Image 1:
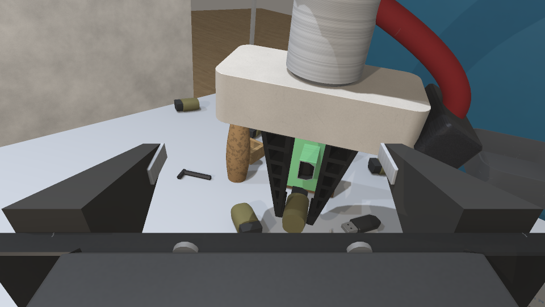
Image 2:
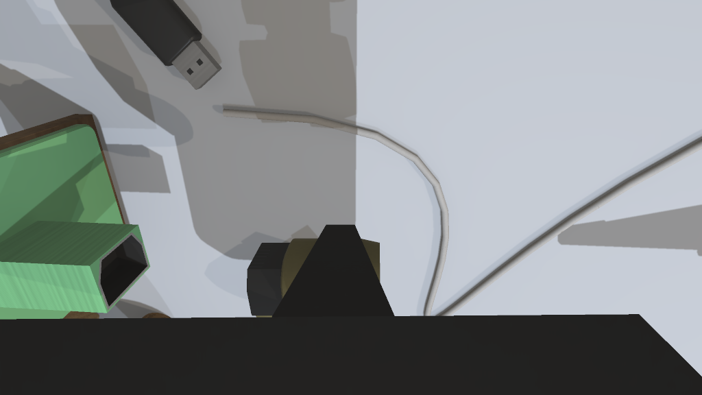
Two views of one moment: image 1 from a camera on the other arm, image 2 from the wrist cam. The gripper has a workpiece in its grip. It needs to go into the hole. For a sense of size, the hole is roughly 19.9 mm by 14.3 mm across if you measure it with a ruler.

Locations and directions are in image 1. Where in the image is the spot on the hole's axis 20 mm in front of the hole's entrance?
(302, 182)
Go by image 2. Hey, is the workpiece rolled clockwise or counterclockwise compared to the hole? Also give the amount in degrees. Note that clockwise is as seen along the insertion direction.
Clockwise, 1°
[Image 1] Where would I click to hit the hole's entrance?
(306, 171)
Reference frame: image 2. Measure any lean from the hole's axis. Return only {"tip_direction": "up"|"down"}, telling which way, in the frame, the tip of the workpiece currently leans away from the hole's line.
{"tip_direction": "down"}
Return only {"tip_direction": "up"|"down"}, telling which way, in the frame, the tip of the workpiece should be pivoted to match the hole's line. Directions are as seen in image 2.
{"tip_direction": "up"}
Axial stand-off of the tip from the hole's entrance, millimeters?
42.3 mm
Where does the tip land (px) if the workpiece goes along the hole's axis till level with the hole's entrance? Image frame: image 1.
(306, 170)
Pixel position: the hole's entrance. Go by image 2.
(123, 266)
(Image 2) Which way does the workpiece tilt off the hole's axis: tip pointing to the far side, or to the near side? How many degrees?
Far side, 1°
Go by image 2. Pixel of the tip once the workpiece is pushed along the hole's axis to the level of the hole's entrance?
(121, 268)
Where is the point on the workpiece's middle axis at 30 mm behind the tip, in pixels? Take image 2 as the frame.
(357, 275)
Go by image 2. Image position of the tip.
(257, 274)
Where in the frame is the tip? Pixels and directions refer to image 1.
(299, 196)
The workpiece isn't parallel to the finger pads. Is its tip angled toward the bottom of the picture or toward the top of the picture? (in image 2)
Down
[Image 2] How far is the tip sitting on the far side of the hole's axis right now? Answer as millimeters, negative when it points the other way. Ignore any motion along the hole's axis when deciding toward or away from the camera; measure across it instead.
-0.7
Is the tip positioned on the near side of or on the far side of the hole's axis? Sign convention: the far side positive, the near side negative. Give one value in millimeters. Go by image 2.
-0.7
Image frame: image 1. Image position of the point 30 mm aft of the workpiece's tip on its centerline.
(294, 219)
